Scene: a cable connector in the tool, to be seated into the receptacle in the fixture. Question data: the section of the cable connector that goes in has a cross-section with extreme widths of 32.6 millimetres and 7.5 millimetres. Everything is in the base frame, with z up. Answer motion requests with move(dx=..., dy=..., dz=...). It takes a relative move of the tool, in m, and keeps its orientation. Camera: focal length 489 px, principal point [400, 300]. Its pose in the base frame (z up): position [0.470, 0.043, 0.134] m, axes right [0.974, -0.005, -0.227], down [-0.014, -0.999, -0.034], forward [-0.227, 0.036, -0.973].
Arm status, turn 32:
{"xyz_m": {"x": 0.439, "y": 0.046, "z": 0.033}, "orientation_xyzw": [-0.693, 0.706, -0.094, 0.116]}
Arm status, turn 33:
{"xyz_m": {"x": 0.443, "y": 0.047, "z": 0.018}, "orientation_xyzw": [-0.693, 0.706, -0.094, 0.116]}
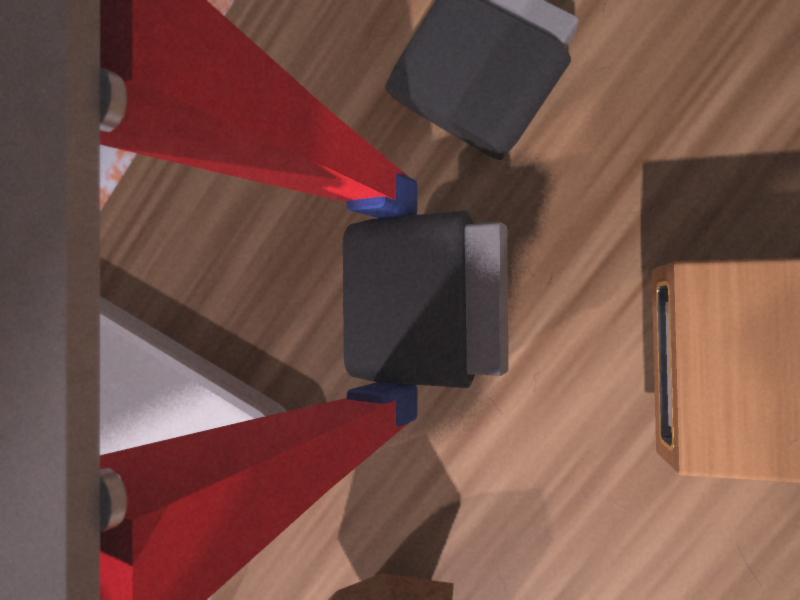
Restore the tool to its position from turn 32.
move(dx=-0.004, dy=-0.001, dz=0.015)
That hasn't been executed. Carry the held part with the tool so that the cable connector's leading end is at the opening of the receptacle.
move(dx=0.033, dy=-0.014, dz=-0.006)
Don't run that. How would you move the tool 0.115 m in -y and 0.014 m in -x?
move(dx=-0.014, dy=-0.115, dz=0.000)
